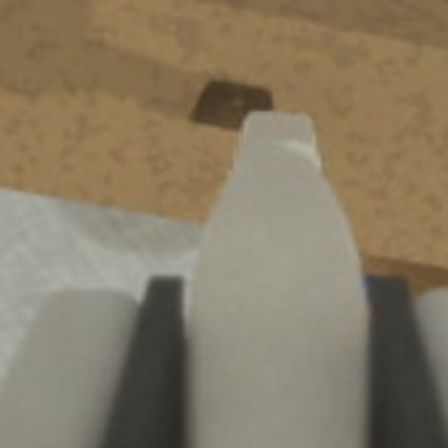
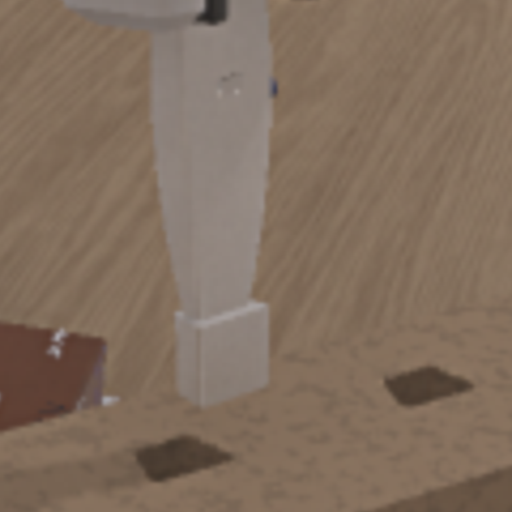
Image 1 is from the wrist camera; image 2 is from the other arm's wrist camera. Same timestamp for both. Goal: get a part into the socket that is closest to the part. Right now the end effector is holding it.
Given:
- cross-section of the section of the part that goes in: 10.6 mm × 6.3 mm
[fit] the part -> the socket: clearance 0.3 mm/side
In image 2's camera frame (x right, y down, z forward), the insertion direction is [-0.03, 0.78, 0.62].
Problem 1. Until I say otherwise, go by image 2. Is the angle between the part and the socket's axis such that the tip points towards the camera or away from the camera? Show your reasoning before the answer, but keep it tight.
If it were straight, the part would be seen about 61° from end-on
It's seen about 70° from end-on
Its rear end leans 70 - 61 = 9° away from the camera, so its tip points towards the camera
Final answer: towards
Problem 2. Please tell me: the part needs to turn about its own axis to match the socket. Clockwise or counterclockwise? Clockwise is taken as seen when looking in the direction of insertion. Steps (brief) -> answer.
Across its tip, its midline runs from (185, 402) to (250, 379)
Matched to the socket, that would run from (182, 401) to (253, 380)
So it's rolled about 7° counterclockwise
Final answer: clockwise
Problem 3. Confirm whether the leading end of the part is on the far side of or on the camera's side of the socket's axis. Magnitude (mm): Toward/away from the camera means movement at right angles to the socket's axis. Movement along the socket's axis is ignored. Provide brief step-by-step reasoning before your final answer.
Image 2: tip at (218, 390), socket at (178, 456)
Image 1: tip at (277, 136), socket at (235, 107)
Let g be the gap along the axis, d the offset away from image 2's camera, and s the offset to the right in image 2
s ≈ 3.6 mm
In image 2 it looks 7.8 mm out along the axis: 0.86 g + 0.52 d = 7.8
In image 1 it looks 2.5 mm out along the axis: 0.52 g - 0.65 d + 0.55 s = 2.5
Solving: g = 6.4 mm, d = 4.4 mm
Final answer: far side, 4.4 mm
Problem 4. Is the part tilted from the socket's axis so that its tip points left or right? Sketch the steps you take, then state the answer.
Tip at (218, 390)
30 mm back along its center line: (212, 124)
If it were straight, that would be at (248, 140)
The difference has a component of 38.1 px left
At about 9.46 px/mm, that's 38.1 / 9.46 = 4.0 mm
Its rear end leans asin(4.0 / 30) = 8° that way, so its tip points right
Final answer: right
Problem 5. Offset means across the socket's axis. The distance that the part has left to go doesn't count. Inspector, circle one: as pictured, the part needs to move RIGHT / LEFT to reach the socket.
Left
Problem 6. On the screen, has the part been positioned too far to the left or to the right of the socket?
It has been positioned too far to the right.
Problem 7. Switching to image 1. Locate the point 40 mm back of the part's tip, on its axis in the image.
(276, 344)
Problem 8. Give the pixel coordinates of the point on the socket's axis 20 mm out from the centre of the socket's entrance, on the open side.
(218, 207)
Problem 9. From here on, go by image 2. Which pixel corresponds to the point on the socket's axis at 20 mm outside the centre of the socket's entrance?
(196, 297)
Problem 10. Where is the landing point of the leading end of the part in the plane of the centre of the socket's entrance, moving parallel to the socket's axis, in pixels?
(212, 440)
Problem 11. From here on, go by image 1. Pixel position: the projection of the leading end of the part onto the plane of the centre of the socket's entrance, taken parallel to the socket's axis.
(279, 108)
